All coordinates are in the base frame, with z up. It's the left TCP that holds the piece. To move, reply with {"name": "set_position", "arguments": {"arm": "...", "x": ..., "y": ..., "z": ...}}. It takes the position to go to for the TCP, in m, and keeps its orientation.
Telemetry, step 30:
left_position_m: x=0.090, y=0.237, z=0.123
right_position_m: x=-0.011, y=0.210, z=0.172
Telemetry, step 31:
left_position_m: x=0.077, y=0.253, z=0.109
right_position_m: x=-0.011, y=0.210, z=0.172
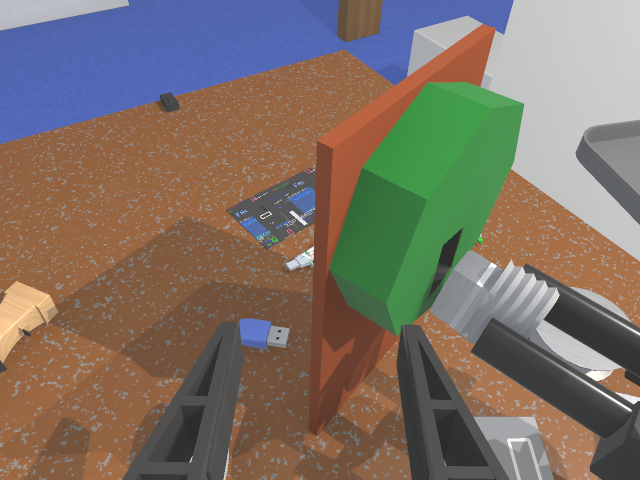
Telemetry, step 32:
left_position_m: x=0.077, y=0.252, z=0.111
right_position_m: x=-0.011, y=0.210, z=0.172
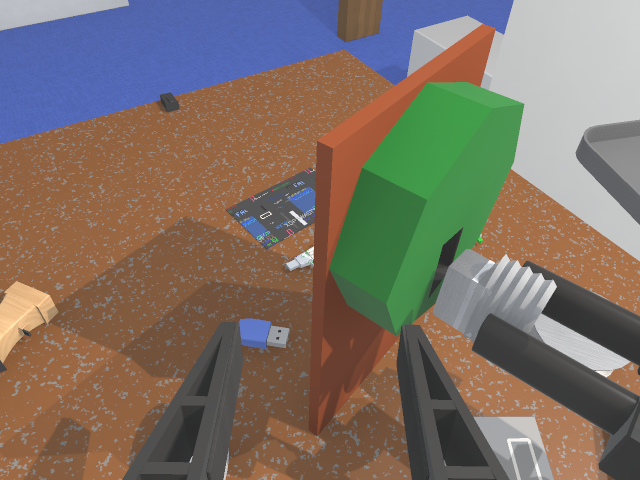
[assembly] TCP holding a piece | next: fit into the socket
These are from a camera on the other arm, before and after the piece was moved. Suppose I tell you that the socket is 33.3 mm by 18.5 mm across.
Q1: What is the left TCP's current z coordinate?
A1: 0.111 m
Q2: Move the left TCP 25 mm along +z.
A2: {"name": "set_position", "arguments": {"arm": "left", "x": 0.077, "y": 0.252, "z": 0.136}}
